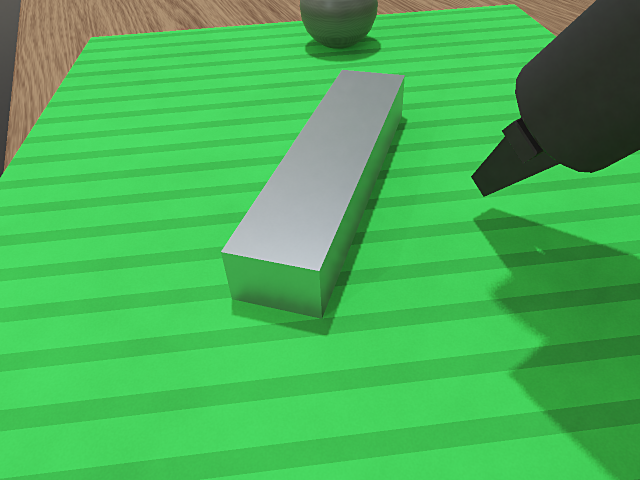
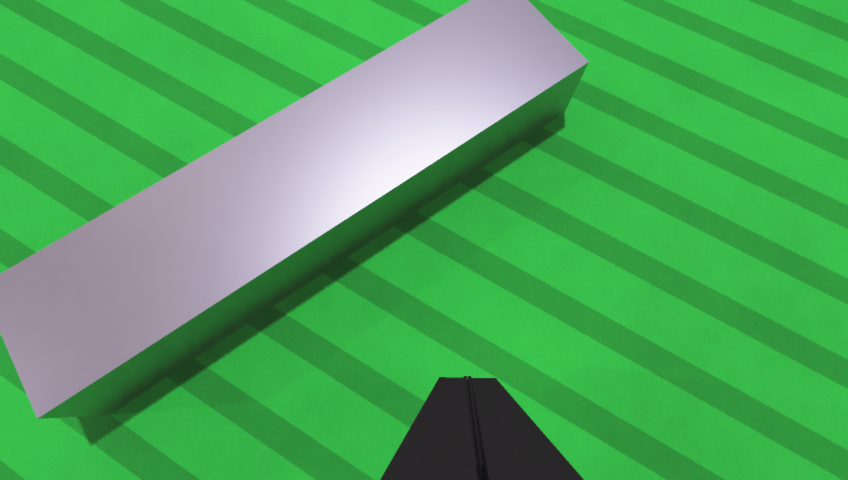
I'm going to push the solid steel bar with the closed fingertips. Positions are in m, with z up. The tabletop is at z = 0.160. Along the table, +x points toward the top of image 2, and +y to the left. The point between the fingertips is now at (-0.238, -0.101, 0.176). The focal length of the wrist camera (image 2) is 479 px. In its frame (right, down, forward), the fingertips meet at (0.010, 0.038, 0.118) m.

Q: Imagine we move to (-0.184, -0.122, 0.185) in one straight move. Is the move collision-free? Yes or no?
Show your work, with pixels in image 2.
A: Path of the gripper's tip: (466, 393) to (542, 175)
Height above the table: 0.016 m to 0.025 m
Nothing is in the way.
Answer: Yes
